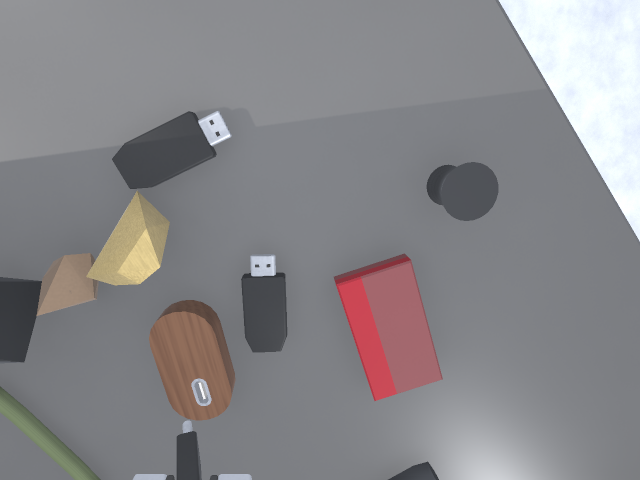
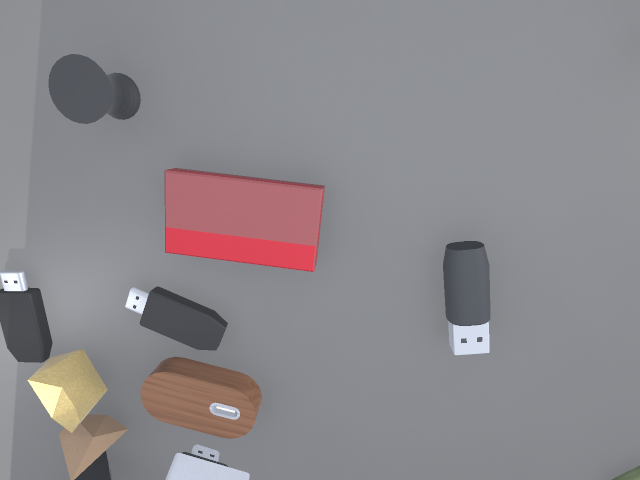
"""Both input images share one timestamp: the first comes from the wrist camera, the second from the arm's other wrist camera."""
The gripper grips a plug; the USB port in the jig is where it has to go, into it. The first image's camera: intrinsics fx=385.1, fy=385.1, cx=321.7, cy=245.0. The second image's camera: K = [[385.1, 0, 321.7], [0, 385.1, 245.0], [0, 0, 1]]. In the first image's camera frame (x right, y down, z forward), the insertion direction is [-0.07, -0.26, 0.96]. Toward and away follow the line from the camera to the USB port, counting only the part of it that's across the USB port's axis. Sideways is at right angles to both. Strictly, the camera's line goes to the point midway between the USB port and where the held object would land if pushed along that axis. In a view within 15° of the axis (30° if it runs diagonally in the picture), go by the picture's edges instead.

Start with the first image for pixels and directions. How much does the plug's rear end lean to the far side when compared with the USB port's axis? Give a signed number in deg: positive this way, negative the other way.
2

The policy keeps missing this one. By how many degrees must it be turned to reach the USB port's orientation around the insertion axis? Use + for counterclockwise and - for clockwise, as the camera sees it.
11°

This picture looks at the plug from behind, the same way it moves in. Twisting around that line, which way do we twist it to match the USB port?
Counterclockwise.

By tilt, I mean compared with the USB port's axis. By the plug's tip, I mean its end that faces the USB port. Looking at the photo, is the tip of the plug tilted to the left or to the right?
To the left.

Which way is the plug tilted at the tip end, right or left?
Left

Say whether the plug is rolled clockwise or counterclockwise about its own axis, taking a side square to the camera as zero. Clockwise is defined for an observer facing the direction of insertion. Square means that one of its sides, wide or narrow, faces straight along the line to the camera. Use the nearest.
counterclockwise

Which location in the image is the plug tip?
[188, 430]

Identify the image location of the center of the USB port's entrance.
[201, 392]

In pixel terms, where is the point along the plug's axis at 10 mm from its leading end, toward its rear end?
[189, 459]

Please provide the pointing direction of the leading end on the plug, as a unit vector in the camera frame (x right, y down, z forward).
[-0.33, -0.37, 0.87]

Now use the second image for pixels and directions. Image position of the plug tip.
[206, 450]

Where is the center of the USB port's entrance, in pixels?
[224, 411]

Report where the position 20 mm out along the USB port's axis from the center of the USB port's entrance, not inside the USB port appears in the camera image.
[202, 456]

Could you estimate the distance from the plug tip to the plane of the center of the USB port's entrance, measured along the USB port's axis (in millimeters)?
17.7

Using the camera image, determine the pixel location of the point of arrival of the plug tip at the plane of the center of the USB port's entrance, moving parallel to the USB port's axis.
[225, 411]

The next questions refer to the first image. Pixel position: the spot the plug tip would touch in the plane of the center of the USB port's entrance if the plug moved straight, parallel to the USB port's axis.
[201, 392]
